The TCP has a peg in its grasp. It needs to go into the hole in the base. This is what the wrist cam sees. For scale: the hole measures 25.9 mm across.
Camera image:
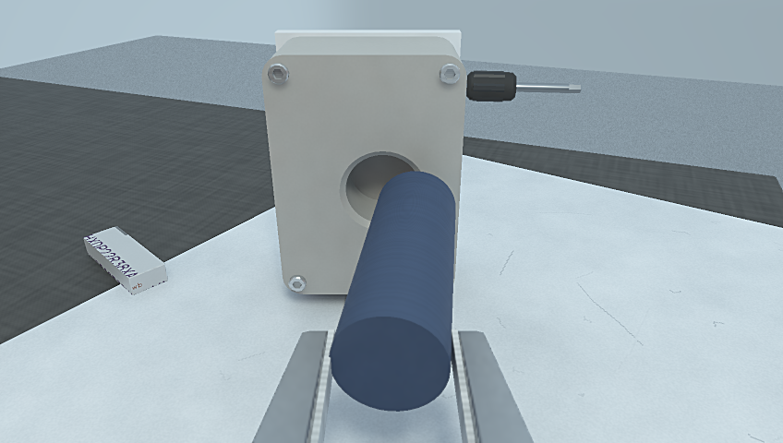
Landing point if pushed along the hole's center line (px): [415, 192]
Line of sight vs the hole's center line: 25°
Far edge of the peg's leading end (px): [416, 241]
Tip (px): [416, 207]
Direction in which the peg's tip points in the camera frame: [0.11, -0.45, 0.89]

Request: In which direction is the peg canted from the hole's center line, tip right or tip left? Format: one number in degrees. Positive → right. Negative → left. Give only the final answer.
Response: 6

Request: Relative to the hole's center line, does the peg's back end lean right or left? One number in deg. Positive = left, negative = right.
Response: 6
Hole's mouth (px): [383, 192]

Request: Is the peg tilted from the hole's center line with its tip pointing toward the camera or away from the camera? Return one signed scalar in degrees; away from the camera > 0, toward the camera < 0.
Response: 0
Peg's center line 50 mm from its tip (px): [400, 297]
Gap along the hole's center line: 11.6 mm
